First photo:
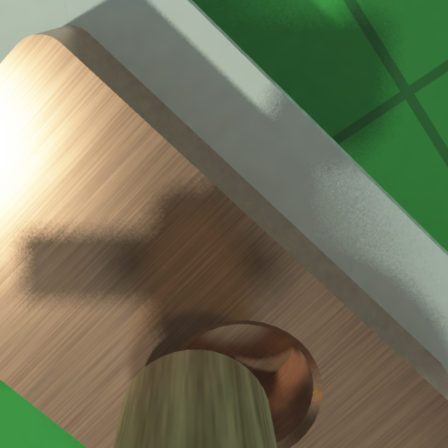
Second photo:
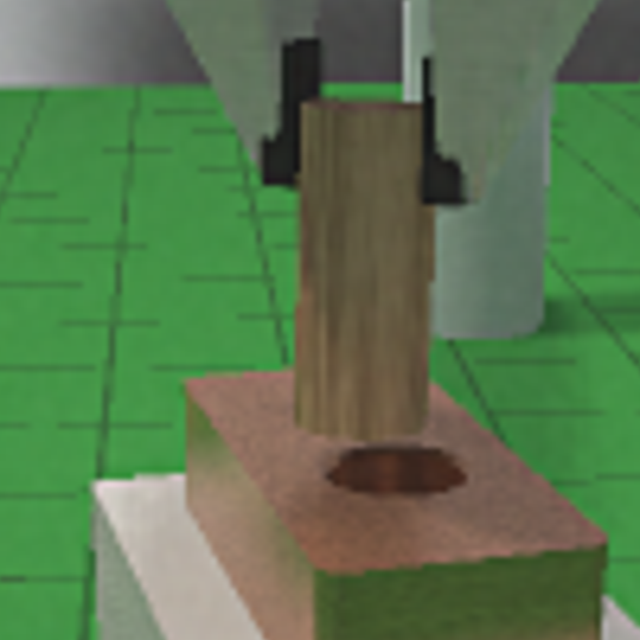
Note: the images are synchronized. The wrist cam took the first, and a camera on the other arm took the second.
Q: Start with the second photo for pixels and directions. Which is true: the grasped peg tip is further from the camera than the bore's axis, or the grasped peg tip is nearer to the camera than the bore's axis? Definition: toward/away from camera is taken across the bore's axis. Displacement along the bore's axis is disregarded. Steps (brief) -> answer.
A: The second photo: leading end at [359, 422], bore at [396, 469]
The first photo: leading end at [195, 418], bore at [241, 394]
Let g be the gap along the axis, d the offset away from the second photo's camera, and s the offset to the right in the second photo
s ≈ -6.1 mm
In the second photo it looks 7.5 mm out along the axis: 0.94 g + 0.34 d = 7.5
In the first photo it looks 2.7 mm out along the axis: 0.53 g - 0.78 d - 0.32 s = 2.7
Solving: g = 6.7 mm, d = 3.6 mm
Answer: Further
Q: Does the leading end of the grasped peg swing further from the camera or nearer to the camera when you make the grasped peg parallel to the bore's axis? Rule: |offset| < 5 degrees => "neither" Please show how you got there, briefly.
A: If it were straight, the grasped peg would be seen about 72° from end-on
It's seen about 75° from end-on
Its back end leans 75 - 72 = 3° further from the camera, so its leading end points nearer to the camera
Answer: neither
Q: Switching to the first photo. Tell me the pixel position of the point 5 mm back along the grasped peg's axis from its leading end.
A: [195, 438]
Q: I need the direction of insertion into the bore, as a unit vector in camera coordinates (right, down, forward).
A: [0.00, -0.28, 0.96]
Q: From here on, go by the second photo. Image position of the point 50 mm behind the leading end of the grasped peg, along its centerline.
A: [371, 106]
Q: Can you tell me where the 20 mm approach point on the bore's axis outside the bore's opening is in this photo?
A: [398, 349]
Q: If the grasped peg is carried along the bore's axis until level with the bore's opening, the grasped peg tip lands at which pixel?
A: [359, 461]
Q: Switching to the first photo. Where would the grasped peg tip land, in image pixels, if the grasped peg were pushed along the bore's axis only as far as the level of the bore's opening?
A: [195, 393]
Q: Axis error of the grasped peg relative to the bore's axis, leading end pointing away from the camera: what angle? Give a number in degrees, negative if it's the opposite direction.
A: 3
